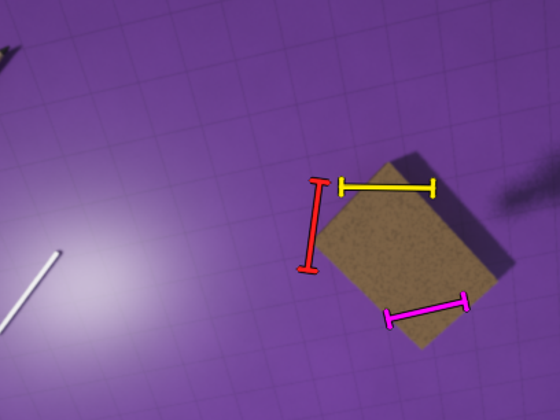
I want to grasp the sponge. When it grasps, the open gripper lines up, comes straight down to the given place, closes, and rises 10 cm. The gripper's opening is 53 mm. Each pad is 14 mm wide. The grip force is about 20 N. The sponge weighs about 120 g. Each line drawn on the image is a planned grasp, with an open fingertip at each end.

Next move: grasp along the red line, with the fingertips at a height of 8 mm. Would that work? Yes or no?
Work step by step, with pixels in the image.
Open fingertips: (307, 270) and (319, 181)
Way in: clear.
The fingers overlap it by 18 mm from their tips.
They meet a corner or a slope.
That's too steep for friction to hold.
Answer: No
